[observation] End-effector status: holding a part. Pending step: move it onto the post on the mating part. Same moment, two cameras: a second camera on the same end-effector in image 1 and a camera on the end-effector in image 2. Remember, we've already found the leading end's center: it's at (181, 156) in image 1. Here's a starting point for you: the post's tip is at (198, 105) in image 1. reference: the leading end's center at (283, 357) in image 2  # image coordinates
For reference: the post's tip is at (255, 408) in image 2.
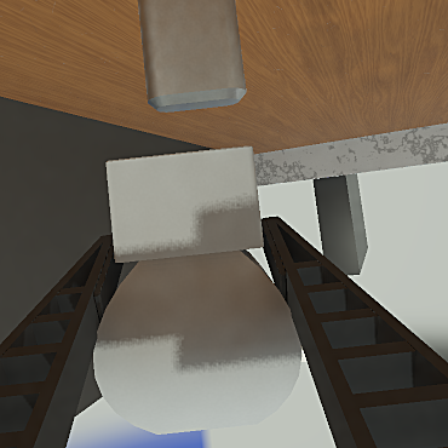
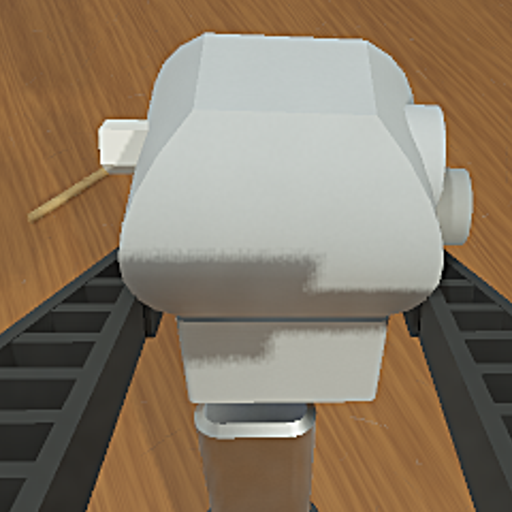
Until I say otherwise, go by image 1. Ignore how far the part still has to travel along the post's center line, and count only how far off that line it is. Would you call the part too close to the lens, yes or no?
No
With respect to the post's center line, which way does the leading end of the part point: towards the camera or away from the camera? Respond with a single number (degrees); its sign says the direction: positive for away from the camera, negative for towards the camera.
-2
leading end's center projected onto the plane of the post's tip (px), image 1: (176, 112)
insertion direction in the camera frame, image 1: [-0.11, -0.99, 0.10]
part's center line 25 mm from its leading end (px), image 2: (284, 268)
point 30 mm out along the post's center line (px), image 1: (211, 226)
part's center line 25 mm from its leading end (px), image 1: (191, 255)
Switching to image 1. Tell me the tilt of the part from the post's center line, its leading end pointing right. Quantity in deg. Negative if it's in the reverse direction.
0
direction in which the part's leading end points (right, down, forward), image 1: [-0.11, -0.99, 0.06]
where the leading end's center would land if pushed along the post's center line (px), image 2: (283, 390)
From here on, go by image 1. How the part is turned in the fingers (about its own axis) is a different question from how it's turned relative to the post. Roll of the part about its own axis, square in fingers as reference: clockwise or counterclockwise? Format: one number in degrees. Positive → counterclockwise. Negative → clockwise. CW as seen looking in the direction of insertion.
0
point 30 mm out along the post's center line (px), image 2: (250, 317)
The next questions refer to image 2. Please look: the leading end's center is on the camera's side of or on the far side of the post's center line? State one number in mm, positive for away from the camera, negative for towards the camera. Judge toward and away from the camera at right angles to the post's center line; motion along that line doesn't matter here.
4
